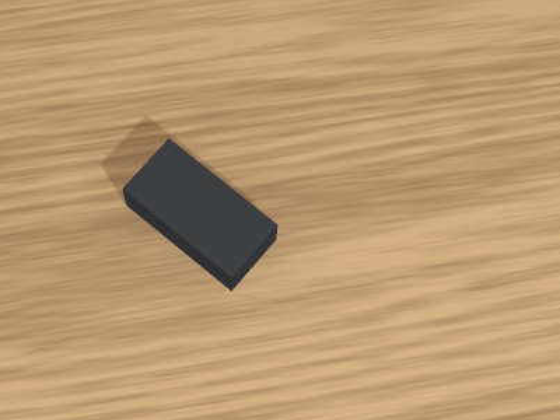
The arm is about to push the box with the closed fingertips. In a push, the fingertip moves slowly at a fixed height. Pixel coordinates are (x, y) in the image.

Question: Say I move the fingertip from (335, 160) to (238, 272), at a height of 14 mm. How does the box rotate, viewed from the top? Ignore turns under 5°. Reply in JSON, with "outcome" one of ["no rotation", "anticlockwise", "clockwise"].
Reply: {"outcome": "clockwise"}
